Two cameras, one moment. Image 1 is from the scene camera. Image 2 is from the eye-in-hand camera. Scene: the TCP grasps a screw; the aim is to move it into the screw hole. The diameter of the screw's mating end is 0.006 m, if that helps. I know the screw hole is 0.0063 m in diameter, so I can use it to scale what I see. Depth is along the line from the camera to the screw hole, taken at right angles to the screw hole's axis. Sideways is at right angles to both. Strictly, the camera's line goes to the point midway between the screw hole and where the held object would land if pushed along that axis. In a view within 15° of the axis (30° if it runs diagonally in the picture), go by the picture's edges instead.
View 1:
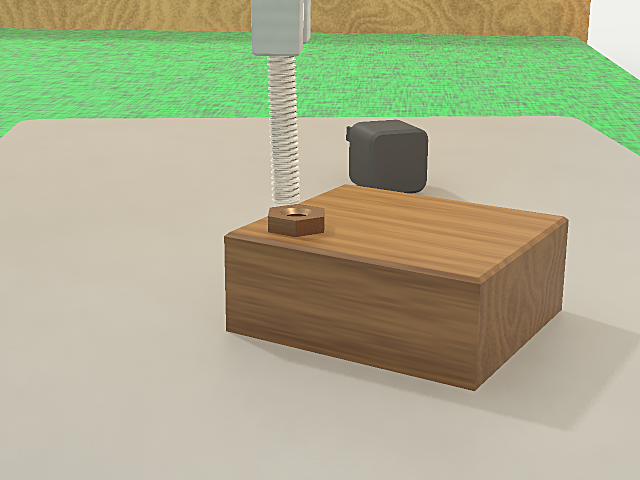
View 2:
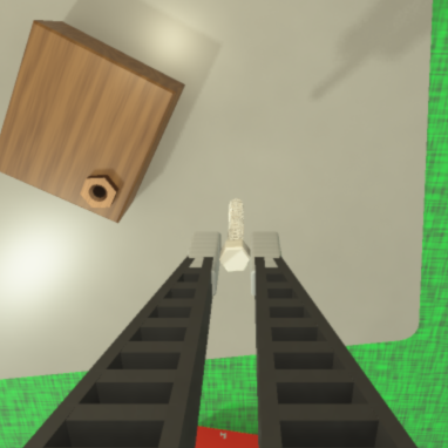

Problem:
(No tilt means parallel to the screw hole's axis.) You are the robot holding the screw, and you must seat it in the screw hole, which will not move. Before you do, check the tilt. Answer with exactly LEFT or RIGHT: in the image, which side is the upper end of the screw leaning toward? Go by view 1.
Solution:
LEFT
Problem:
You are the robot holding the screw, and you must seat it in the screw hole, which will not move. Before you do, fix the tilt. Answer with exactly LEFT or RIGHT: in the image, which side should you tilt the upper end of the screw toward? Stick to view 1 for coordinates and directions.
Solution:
RIGHT
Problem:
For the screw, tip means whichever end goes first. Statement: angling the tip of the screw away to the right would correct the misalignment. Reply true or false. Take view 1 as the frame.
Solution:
false
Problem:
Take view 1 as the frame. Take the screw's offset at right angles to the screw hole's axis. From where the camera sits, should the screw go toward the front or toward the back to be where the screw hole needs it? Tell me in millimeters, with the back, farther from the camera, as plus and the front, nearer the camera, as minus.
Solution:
+67 mm
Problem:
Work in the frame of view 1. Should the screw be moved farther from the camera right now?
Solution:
Yes
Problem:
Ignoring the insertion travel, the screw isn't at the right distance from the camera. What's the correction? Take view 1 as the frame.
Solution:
Move it farther from the camera.
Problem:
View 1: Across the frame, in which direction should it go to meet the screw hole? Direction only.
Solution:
right
